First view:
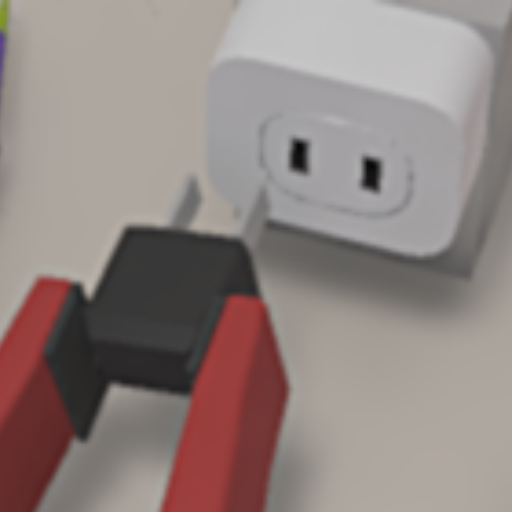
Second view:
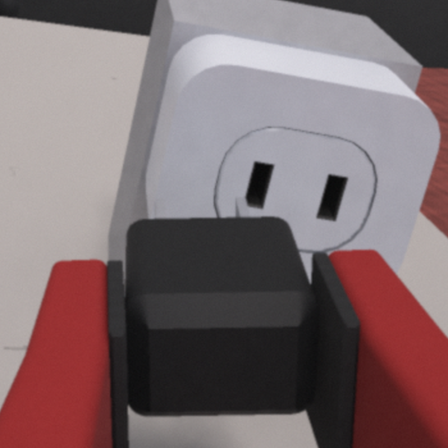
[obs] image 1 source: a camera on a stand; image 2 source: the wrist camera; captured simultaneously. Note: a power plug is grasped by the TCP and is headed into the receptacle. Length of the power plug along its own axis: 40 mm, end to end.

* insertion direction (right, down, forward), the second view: [-0.03, -0.30, 0.95]
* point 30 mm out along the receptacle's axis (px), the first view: (281, 299)
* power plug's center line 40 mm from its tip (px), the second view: (223, 368)
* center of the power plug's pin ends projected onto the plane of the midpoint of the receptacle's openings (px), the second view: (195, 195)
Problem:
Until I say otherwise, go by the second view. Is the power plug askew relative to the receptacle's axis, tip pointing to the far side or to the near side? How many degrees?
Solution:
far side, 1°
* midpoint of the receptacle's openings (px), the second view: (295, 191)
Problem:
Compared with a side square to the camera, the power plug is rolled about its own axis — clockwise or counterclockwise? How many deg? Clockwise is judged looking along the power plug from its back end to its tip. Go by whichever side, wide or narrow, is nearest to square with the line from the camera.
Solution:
clockwise, 8°
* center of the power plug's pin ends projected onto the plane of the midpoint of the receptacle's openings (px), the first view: (243, 156)
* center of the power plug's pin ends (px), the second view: (199, 215)
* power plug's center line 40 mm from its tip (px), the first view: (146, 367)
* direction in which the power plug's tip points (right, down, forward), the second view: [0.00, -0.29, 0.96]
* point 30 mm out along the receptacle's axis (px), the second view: (339, 286)
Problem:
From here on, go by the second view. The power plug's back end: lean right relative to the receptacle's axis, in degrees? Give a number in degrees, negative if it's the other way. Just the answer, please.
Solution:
-1
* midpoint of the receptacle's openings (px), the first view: (335, 165)
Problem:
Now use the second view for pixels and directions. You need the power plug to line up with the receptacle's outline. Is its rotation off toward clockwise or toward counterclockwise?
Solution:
It's off toward counterclockwise.
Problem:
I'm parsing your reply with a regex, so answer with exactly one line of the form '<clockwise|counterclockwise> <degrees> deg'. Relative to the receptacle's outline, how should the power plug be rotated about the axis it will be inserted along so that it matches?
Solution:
clockwise 12 deg
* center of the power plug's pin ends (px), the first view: (229, 188)
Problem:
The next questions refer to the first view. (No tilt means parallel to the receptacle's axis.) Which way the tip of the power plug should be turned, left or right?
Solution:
It should be turned to the left.
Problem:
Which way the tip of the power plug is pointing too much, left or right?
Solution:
It points too much to the right.
